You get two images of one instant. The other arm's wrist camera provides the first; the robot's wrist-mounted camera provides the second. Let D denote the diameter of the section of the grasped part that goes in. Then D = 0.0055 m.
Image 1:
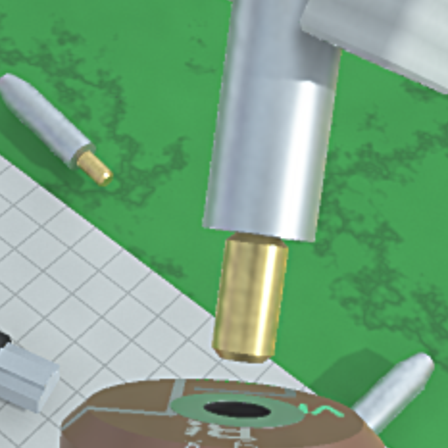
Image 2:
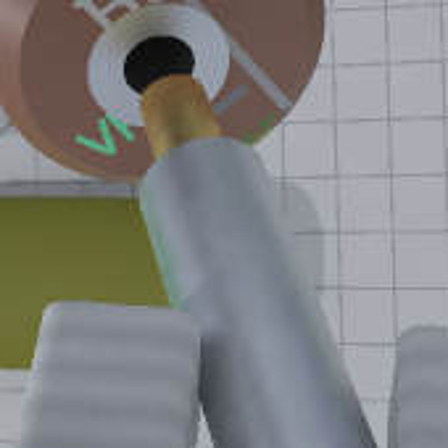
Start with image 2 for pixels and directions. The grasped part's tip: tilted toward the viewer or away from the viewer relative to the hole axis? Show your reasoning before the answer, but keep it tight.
Tip at (170, 95)
30 mm back along its center line: (270, 379)
If it were straight, that would be at (266, 341)
The difference has a component of 38.5 px away from the viewer
At about 10.98 px/mm, that's 38.5 / 10.98 = 3.5 mm
Its back end leans asin(3.5 / 30) = 7° that way, so its tip points toward the viewer
Answer: toward
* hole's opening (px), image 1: (237, 409)
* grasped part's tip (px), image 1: (241, 360)
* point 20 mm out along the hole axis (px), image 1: (255, 181)
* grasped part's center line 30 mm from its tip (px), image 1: (288, 13)
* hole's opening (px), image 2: (159, 66)
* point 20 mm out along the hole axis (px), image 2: (215, 209)
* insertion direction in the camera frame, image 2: [-0.23, -0.54, 0.81]
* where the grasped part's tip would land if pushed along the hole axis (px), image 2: (159, 66)
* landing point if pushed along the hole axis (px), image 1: (237, 409)
